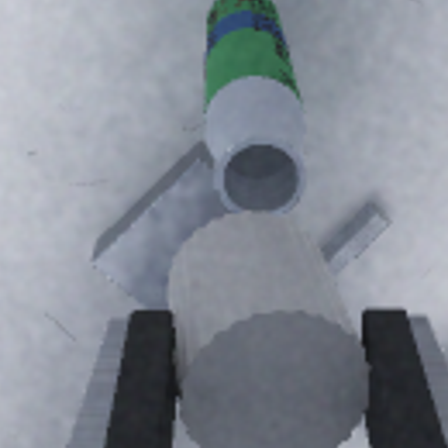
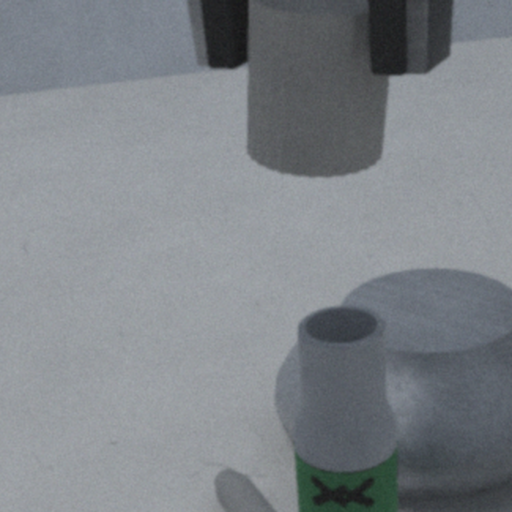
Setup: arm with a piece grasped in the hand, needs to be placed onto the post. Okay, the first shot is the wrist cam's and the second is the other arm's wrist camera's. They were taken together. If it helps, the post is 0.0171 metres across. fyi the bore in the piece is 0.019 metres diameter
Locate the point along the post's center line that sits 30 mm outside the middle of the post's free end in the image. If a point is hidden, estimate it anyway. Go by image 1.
[270, 263]
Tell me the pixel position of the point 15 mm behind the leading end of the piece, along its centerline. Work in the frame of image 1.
[262, 342]
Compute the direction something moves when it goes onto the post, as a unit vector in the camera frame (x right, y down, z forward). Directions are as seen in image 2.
[0.09, 0.81, 0.57]
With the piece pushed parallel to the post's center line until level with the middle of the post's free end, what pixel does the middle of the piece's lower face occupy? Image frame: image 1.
[240, 182]
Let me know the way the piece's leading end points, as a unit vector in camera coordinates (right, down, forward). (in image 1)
[-0.13, -0.31, 0.94]
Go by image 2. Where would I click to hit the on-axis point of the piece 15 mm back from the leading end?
[319, 64]
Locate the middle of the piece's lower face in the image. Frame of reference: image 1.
[247, 283]
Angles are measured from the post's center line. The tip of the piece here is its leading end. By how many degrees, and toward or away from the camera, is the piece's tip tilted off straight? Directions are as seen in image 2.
2.4 degrees, away from the camera.
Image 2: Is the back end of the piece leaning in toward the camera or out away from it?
toward
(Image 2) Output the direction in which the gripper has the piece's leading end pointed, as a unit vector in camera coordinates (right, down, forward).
[0.00, 0.79, 0.61]
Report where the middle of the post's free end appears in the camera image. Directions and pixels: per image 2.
[341, 325]
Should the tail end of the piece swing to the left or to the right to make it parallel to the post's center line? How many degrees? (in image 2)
5.6 degrees left
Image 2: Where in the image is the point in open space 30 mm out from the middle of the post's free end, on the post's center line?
[335, 175]
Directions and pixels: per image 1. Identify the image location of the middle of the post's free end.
[261, 179]
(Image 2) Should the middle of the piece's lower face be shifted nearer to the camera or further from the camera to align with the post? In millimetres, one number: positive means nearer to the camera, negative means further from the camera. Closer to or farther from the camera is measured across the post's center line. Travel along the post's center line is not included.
1
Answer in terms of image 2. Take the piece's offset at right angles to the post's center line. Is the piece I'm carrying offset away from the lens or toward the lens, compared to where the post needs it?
It's offset away from the lens.
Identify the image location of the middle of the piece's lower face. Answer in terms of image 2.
[314, 150]
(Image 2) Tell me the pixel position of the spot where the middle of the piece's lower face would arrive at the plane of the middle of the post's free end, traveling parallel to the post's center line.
[322, 323]
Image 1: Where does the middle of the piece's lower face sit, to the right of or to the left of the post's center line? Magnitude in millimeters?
4 mm left
